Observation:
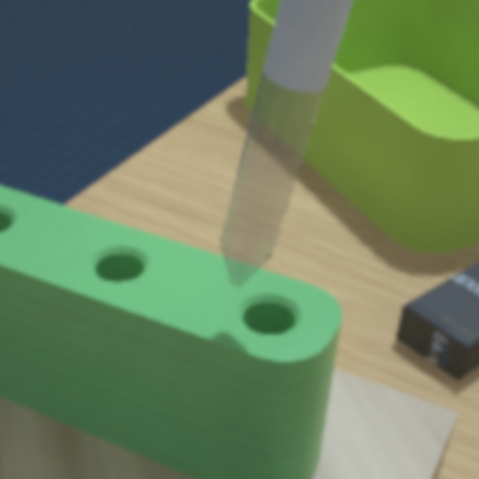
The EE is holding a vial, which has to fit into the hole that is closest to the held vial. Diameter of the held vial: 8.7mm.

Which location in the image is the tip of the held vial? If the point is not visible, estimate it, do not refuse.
(236, 282)
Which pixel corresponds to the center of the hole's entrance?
(269, 313)
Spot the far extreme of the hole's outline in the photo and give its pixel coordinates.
(270, 297)
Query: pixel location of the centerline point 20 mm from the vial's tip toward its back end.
(265, 179)
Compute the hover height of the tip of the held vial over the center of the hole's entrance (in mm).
7.5 mm
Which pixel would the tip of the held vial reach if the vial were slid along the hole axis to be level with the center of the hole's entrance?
(234, 317)
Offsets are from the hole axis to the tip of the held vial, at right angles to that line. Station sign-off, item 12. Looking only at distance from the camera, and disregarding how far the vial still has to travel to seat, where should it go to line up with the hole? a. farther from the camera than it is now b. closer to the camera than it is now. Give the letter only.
a
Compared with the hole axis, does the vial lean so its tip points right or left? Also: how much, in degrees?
left, 10.4°
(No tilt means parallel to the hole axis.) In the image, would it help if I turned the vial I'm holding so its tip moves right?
Yes
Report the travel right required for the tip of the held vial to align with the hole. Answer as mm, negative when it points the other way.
5.9
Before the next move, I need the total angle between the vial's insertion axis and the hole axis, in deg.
10.4°
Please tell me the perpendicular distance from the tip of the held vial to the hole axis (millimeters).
6.2 mm
